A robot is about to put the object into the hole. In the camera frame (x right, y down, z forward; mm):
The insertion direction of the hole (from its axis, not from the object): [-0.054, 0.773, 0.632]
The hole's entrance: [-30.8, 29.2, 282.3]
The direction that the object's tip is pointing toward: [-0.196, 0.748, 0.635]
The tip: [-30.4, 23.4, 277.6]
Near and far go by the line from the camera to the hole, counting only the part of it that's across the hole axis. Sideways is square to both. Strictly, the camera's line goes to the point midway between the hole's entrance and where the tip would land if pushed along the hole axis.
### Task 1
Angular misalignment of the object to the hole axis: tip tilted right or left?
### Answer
left

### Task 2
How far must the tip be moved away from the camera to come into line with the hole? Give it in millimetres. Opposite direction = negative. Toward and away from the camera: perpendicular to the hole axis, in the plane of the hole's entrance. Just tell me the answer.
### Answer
0.0

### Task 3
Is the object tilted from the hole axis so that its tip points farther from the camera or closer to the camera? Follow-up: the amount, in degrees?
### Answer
farther, 2°

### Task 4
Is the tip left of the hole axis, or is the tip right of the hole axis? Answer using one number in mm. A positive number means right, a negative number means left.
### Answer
0.0
